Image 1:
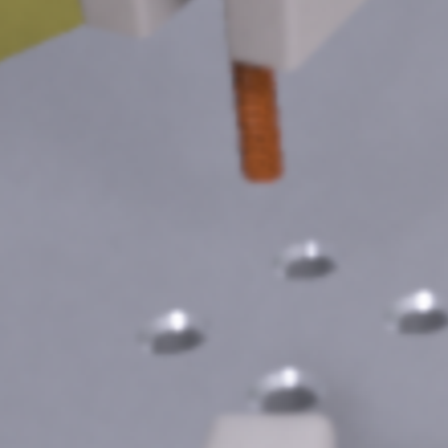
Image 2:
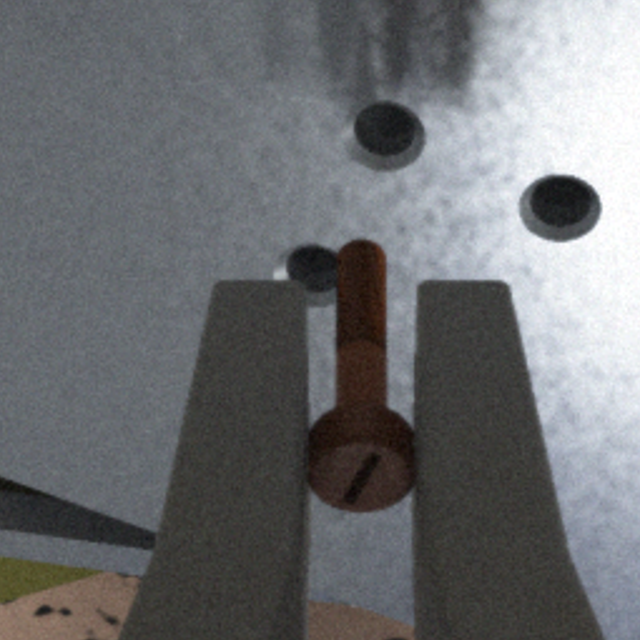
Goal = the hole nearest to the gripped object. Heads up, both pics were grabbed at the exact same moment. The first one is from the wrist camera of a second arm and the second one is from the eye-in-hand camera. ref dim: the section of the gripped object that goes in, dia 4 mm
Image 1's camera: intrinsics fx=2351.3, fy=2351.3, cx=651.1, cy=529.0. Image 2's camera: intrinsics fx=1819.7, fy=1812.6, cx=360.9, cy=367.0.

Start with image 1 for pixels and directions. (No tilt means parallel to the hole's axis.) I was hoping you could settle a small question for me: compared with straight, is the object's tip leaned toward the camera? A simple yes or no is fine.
No

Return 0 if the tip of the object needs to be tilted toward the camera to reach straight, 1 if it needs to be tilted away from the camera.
0

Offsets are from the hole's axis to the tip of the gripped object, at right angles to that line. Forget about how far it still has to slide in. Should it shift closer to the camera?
No
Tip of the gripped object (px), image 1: (262, 173)
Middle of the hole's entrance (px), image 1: (308, 260)
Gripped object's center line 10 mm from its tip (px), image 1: (253, 77)
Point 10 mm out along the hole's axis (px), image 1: (291, 168)
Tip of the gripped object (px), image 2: (361, 257)
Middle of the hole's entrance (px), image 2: (383, 136)
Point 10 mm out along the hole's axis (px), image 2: (369, 204)
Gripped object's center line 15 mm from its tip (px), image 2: (361, 382)
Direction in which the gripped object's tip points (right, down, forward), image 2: [0.00, -0.66, 0.75]
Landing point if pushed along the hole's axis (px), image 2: (376, 176)
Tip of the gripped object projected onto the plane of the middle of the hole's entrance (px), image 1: (283, 281)
